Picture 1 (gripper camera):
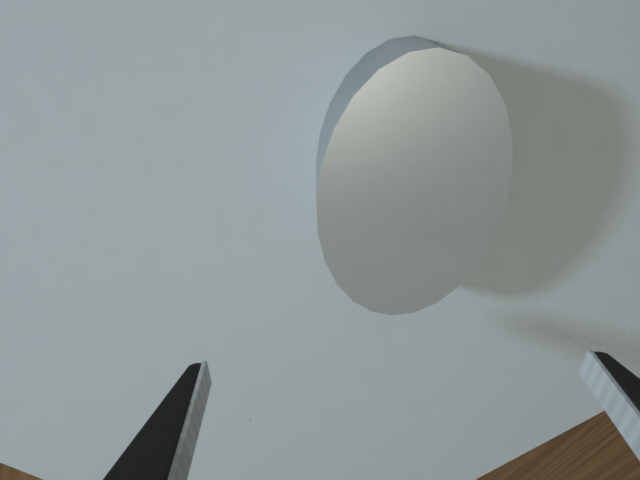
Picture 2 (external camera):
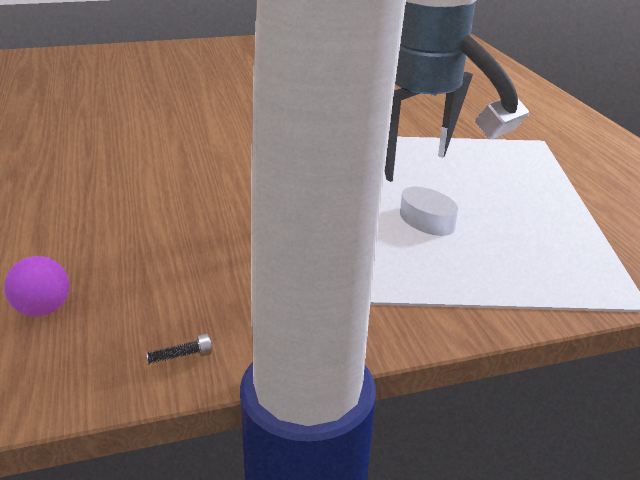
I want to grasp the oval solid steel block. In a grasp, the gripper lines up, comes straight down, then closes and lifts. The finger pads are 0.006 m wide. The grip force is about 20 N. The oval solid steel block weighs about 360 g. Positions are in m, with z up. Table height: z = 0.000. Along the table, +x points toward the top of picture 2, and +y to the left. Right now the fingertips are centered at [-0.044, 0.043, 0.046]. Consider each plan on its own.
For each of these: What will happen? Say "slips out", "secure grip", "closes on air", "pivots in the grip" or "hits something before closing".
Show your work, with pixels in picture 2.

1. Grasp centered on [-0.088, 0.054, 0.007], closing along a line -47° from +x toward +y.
Open fingertips: [379, 239] and [431, 212]
Their height above the table: 0.007 m
Way in: a finger hits the oval solid steel block at [435, 200].
Answer: hits something before closing

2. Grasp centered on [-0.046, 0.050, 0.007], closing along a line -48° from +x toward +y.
Open fingertips: [379, 215] and [429, 191]
Their height above the table: 0.007 m
Way in: clear.
The fingers overlap it by 0.015 m from their tips.
They meet a corner or a slope.
That's too steep for friction to hold.
Answer: slips out

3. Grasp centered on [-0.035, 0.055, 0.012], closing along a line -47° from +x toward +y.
Open fingertips: [375, 206] and [424, 182]
Their height above the table: 0.012 m
Way in: clear.
Between the pads: nothing. They close 0.004 m to the side of it.
Answer: closes on air
